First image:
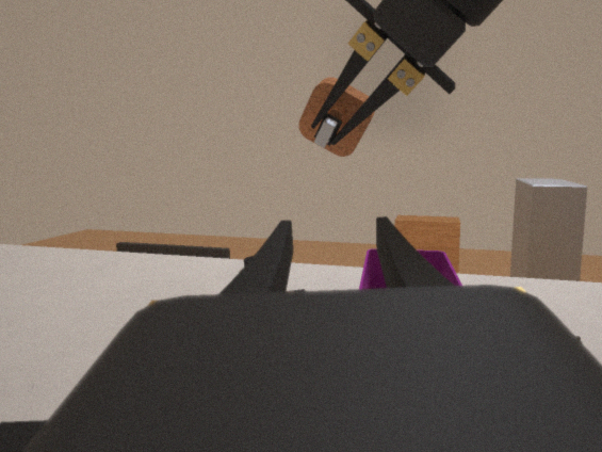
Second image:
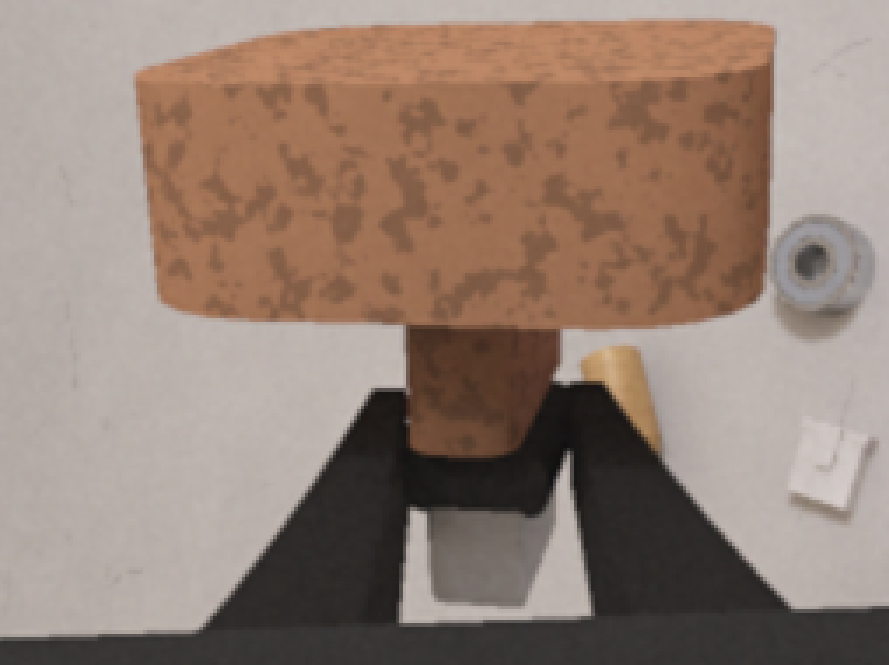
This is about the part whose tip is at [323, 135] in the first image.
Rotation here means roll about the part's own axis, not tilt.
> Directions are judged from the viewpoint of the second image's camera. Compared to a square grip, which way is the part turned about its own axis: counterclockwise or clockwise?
Clockwise
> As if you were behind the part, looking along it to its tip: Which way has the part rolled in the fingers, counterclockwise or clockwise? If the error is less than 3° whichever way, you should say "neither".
Clockwise
